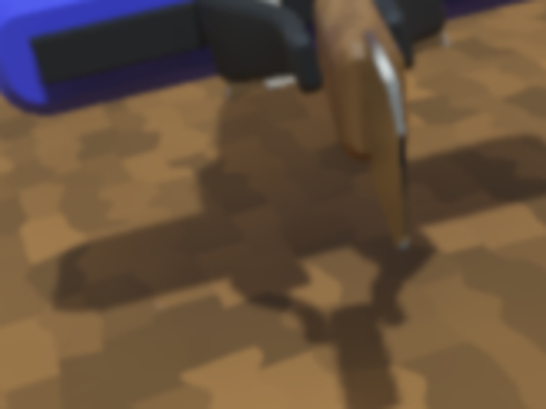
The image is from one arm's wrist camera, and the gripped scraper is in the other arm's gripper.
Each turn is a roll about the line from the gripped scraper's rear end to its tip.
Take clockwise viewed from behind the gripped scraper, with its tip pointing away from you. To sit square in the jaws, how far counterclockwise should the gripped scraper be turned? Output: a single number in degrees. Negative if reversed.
-10

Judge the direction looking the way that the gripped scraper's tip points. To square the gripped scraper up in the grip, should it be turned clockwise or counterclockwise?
Clockwise

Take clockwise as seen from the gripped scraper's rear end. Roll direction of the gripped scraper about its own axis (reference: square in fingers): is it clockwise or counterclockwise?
Counterclockwise

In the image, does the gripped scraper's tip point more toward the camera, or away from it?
Toward

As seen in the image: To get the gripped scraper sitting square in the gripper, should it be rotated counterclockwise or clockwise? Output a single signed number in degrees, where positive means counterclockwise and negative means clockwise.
10
